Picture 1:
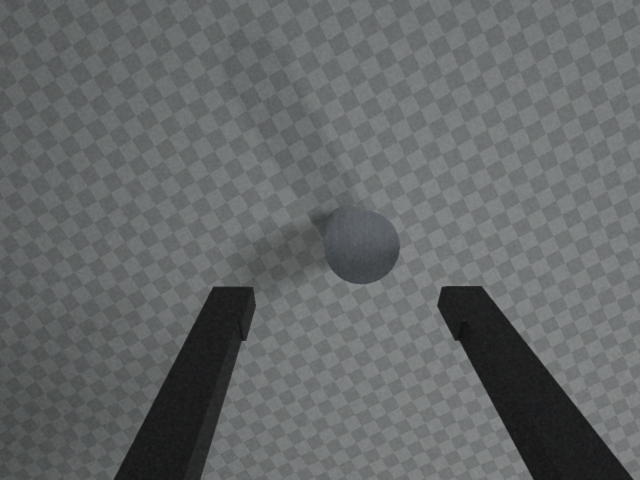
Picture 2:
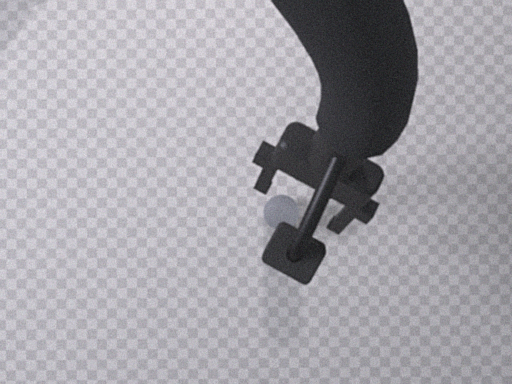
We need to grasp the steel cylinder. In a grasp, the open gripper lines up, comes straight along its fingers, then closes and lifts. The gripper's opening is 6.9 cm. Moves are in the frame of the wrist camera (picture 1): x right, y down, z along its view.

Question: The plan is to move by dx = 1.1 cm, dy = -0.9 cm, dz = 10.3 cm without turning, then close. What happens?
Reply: It slips out as the fingers close.

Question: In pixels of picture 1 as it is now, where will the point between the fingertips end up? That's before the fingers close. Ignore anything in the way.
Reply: [348, 257]
